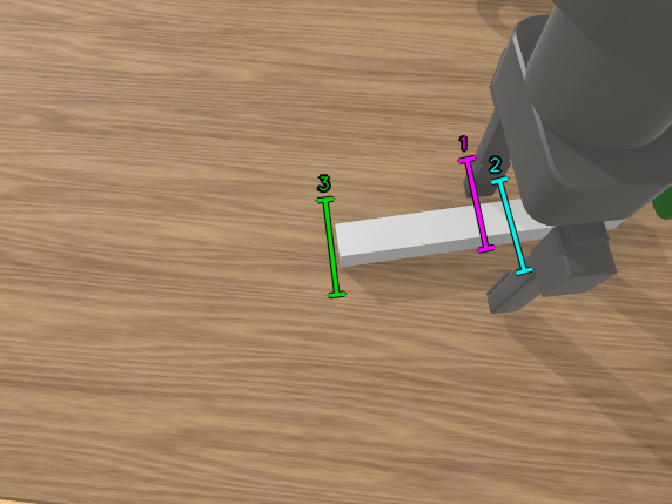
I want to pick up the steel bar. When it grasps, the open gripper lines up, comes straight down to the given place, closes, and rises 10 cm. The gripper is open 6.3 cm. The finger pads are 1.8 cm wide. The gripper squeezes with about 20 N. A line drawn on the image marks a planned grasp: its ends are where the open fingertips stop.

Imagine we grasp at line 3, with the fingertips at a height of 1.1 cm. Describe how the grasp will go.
It swings in the fingers, since they grip too far from its center of mass.
